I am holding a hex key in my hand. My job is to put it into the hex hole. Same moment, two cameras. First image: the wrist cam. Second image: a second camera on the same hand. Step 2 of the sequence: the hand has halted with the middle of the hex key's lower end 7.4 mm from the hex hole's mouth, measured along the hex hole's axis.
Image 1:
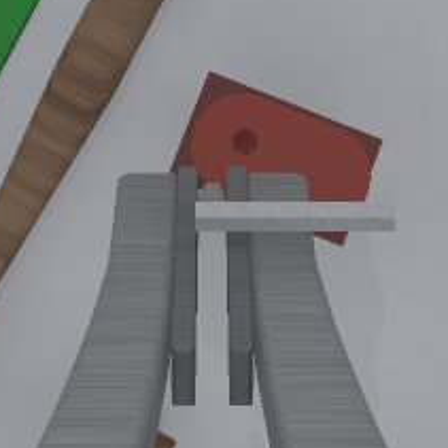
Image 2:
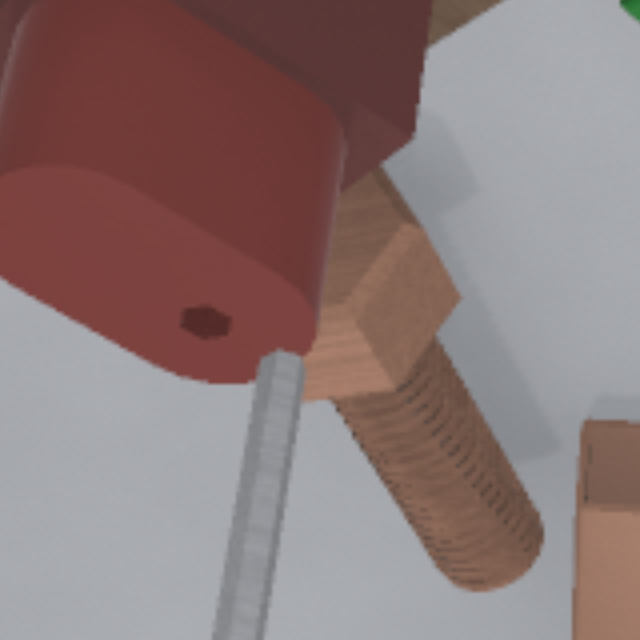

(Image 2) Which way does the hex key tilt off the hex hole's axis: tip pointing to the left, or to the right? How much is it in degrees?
0.0°
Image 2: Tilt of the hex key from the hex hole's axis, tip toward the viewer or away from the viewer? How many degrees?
0.0°
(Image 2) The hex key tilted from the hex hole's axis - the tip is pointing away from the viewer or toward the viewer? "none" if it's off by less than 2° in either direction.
none
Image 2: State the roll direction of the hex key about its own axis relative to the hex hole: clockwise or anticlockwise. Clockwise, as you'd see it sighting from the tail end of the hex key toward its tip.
Anticlockwise
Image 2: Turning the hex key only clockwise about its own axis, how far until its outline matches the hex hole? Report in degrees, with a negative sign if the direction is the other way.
+21.7
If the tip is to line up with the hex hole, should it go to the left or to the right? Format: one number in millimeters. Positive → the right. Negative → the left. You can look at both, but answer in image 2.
-6.2
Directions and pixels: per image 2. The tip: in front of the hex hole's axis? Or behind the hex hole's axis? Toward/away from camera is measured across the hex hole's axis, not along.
In front
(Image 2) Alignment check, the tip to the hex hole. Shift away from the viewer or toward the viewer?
Away
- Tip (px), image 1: (212, 192)
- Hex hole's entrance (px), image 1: (244, 141)
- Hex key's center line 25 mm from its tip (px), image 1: (212, 201)
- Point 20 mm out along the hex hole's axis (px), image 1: (248, 142)
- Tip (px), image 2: (283, 362)
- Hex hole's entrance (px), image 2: (205, 322)
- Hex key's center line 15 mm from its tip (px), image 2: (255, 534)
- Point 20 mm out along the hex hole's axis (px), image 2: (164, 540)
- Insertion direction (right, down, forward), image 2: [0.15, -0.82, 0.56]
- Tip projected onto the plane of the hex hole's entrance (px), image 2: (296, 283)
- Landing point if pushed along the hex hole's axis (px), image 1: (212, 190)
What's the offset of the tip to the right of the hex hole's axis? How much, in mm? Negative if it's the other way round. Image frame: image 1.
-5.1
